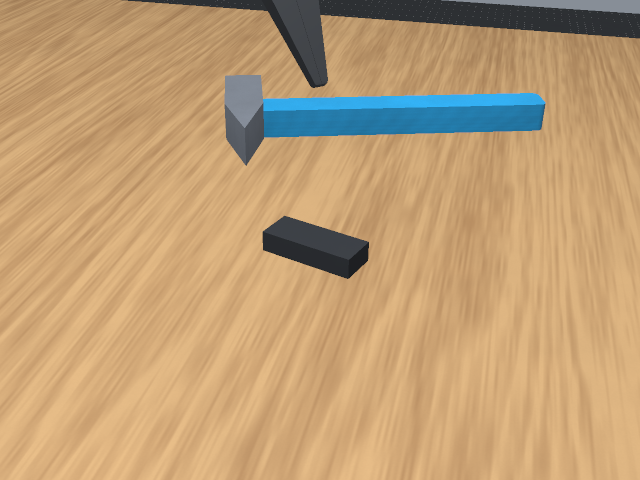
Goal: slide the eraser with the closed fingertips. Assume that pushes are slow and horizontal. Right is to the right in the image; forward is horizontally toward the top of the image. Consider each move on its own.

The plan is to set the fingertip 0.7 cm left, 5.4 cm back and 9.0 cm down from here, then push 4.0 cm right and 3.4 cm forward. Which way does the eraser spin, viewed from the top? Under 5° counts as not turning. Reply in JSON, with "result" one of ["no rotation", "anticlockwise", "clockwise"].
{"result": "anticlockwise"}

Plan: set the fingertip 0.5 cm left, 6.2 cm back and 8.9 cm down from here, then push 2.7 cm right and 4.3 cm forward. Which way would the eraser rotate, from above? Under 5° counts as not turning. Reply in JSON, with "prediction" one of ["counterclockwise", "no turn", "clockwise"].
{"prediction": "counterclockwise"}

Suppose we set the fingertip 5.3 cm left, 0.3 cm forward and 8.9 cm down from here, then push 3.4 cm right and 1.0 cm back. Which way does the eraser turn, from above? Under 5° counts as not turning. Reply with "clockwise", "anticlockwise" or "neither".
neither

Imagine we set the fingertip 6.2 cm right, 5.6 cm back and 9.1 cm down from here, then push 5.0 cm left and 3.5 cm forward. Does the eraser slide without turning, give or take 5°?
Yes

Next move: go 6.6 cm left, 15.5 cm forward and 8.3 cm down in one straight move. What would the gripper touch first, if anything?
The hammer

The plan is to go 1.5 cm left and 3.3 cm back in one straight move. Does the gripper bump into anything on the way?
No.

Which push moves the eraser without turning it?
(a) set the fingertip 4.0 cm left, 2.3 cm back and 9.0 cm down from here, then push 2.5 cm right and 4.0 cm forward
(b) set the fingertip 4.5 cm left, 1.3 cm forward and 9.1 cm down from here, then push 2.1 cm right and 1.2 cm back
(b)

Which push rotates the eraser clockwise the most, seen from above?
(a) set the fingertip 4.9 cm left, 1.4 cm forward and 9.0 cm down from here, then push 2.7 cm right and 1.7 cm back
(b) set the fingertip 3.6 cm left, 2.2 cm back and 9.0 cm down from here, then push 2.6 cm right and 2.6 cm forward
(b)

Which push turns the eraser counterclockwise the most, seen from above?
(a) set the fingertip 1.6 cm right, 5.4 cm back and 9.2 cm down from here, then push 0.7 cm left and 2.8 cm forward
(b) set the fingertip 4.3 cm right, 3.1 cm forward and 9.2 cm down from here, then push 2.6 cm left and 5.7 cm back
(a)

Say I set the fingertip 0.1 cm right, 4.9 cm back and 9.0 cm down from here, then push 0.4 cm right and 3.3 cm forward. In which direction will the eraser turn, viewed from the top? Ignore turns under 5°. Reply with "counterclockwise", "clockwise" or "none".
counterclockwise

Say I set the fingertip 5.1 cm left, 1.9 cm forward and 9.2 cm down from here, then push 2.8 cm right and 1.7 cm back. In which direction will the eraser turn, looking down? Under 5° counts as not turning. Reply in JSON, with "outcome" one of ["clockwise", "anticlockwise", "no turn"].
{"outcome": "no turn"}
